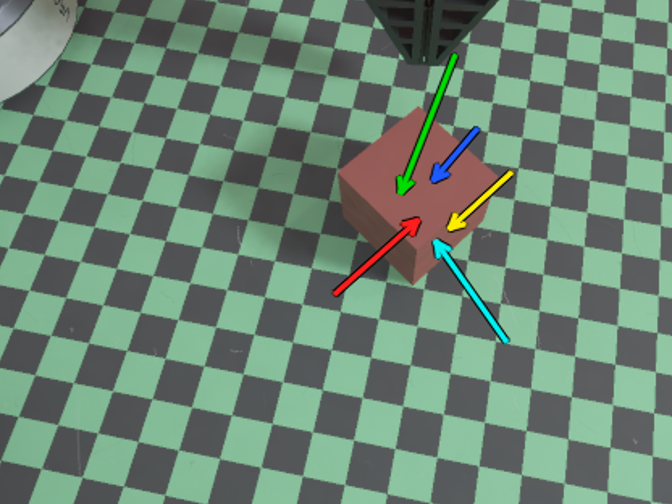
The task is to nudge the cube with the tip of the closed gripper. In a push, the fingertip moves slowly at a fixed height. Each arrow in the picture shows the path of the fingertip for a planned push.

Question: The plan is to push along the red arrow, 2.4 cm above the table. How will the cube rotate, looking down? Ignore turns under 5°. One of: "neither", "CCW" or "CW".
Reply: CCW
